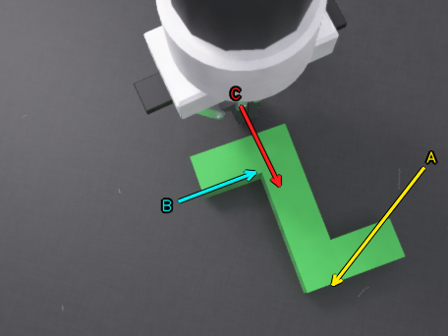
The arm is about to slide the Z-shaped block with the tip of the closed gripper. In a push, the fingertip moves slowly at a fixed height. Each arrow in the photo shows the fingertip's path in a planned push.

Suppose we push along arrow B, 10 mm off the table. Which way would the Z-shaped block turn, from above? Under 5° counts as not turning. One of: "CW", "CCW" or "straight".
CW
